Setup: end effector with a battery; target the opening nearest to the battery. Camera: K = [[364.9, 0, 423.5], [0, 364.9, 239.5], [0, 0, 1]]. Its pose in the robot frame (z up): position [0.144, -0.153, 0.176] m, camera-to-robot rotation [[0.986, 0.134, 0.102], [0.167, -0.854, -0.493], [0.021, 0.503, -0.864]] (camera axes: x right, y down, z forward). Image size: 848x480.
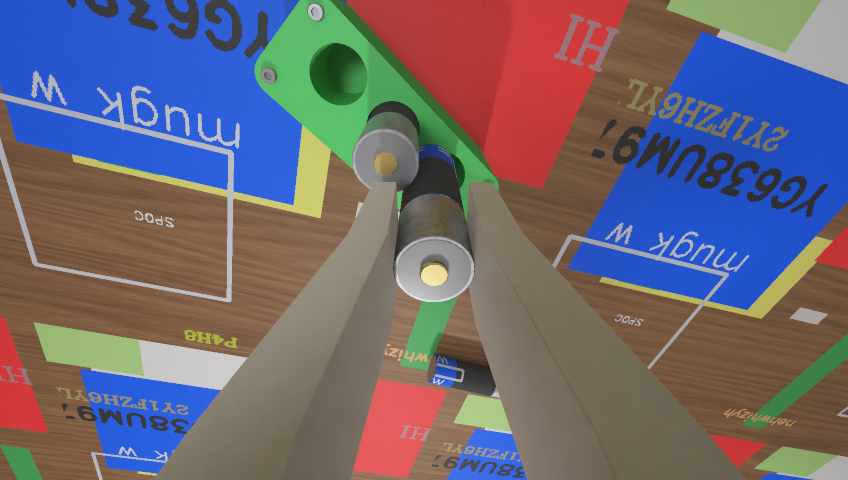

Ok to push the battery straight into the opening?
No. Move the battery 3.4 mm right and 4.7 mm to the far side. Then slide it straight in.

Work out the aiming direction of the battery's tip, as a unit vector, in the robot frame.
[0.02, 0.03, -1.00]

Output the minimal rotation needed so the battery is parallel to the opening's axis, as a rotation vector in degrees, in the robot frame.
[-2, 1, 0]

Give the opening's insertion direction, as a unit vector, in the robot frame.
[0.00, 0.00, -1.00]

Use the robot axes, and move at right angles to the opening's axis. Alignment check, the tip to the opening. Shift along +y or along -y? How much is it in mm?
-y, 3.4 mm

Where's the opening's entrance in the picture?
[440, 175]

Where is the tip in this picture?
[430, 167]

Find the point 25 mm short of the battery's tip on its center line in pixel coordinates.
[431, 195]

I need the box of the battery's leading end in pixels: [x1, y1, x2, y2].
[405, 143, 454, 190]

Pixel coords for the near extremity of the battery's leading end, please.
[426, 143]

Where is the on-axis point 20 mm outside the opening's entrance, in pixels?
[443, 196]

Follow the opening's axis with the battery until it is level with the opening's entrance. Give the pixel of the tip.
[429, 165]
